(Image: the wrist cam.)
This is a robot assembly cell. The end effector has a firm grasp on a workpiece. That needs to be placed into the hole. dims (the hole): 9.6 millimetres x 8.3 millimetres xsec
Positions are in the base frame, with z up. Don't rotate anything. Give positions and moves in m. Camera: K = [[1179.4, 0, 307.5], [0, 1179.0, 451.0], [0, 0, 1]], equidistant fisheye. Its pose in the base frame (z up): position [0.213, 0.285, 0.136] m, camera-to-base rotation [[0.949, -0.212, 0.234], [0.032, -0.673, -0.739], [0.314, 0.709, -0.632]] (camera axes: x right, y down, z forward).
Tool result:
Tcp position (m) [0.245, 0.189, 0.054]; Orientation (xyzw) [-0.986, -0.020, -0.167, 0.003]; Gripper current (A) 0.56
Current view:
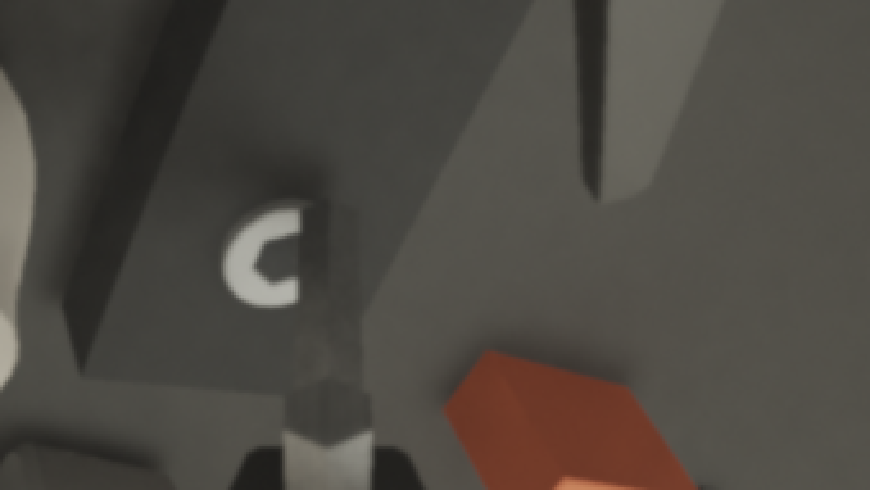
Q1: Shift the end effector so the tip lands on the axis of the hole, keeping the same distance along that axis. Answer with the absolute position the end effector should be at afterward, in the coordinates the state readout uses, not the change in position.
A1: [0.240, 0.179, 0.054]
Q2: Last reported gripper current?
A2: 0.56 A
